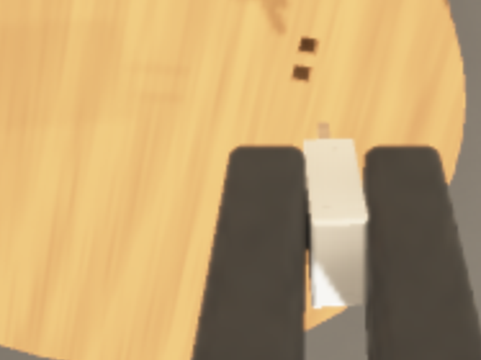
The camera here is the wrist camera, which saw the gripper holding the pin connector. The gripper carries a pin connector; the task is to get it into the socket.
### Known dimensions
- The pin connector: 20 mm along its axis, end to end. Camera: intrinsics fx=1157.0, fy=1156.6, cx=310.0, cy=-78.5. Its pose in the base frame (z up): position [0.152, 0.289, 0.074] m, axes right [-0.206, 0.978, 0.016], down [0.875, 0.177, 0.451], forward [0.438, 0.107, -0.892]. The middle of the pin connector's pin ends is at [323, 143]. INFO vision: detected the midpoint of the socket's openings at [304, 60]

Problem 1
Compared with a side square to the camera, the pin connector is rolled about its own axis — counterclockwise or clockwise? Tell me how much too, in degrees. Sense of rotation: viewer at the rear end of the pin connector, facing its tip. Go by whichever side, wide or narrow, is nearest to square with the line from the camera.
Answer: 7° clockwise
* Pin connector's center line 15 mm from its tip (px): [334, 228]
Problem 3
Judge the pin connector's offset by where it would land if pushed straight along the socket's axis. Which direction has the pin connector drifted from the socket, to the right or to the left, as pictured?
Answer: It has drifted to the right.
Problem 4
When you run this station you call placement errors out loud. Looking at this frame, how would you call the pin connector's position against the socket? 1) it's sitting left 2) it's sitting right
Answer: 2
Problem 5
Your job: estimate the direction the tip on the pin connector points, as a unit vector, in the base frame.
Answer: [0.17, -0.01, -0.99]
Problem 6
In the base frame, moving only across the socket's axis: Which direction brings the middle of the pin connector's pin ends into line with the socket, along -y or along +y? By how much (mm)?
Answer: 2.1 mm -y
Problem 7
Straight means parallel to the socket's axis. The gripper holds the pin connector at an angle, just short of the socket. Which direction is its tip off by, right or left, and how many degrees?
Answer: Left, 3 degrees
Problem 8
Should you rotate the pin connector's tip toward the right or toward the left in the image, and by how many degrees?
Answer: Toward the right, 3°
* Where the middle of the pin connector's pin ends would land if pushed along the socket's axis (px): [320, 79]
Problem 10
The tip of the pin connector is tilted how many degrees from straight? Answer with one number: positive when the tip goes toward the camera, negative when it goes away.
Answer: -10°
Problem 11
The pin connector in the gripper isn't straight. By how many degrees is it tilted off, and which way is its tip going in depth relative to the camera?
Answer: 10°, tip away from the camera
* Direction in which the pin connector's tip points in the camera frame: [-0.06, -0.29, 0.95]
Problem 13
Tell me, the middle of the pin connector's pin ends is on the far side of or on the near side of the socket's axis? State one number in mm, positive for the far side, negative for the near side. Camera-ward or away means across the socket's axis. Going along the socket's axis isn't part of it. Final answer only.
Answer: 2.5
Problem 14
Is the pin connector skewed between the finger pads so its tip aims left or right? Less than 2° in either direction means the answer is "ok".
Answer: Left
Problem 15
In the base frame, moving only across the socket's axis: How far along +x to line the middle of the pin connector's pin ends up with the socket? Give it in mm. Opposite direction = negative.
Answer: -2.0
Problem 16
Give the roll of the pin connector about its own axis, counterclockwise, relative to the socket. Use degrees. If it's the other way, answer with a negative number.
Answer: 12
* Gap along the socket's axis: 10.9 mm
